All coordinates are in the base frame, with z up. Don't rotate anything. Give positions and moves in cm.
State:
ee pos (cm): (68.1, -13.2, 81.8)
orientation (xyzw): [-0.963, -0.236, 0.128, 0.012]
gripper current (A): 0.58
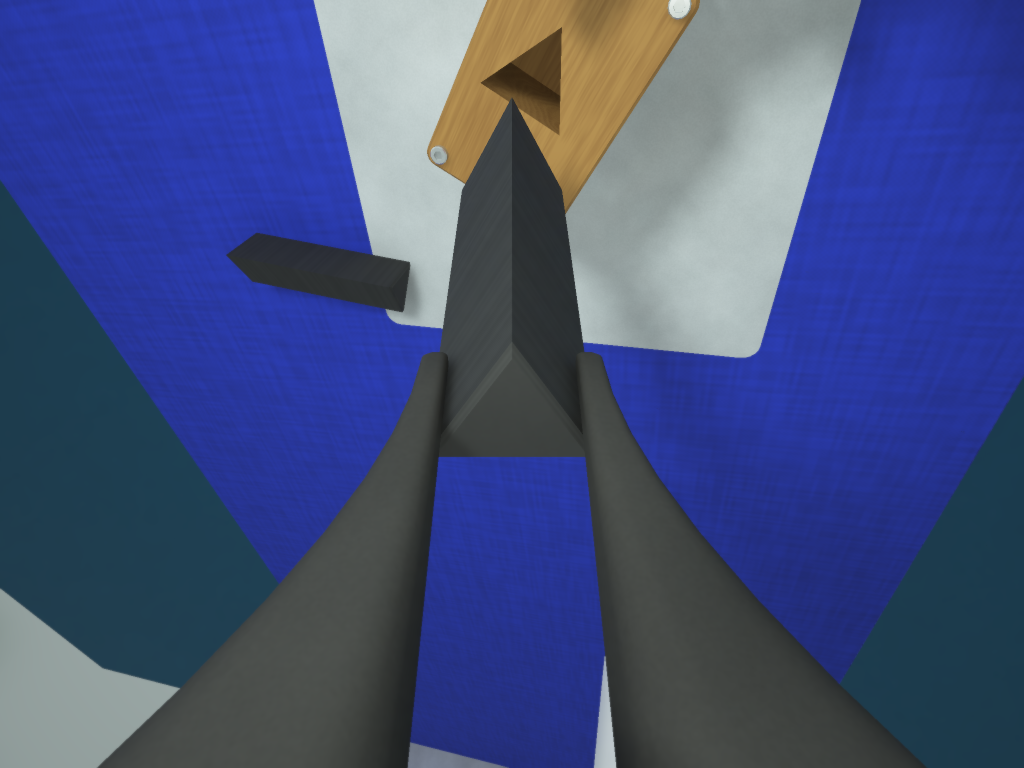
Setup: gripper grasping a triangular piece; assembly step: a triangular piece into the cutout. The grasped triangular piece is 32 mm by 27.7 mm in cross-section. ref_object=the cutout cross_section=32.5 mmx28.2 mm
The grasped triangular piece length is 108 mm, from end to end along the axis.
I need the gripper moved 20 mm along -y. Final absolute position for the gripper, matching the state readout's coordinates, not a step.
(68.1, -15.2, 81.8)
